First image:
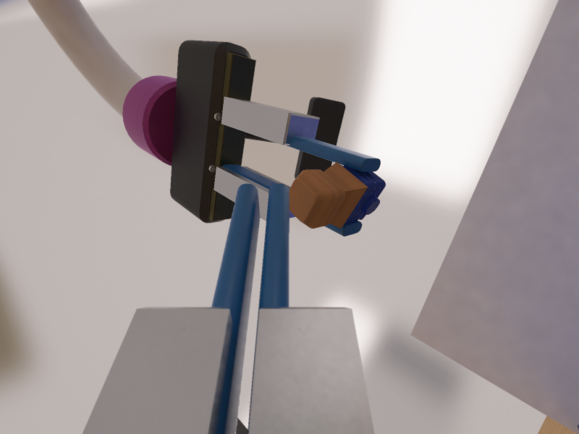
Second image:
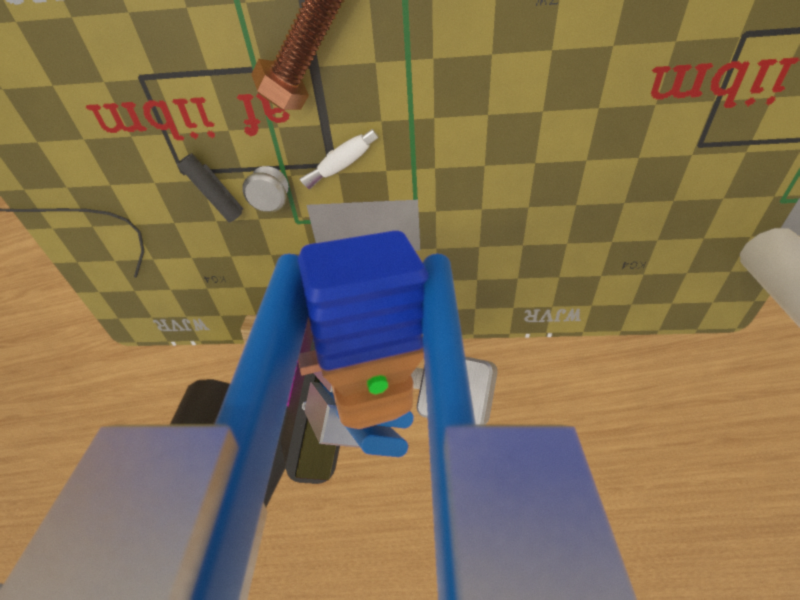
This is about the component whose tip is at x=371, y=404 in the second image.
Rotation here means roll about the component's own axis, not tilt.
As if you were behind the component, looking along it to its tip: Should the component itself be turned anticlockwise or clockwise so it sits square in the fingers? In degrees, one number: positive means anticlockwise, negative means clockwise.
-18
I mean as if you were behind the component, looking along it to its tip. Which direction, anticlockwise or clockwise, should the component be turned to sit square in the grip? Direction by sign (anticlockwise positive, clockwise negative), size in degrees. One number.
-18
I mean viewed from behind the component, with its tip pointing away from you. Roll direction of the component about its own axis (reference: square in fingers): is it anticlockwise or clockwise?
Anticlockwise
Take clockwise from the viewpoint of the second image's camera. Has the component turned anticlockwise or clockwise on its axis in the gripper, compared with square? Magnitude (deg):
Anticlockwise, 18°
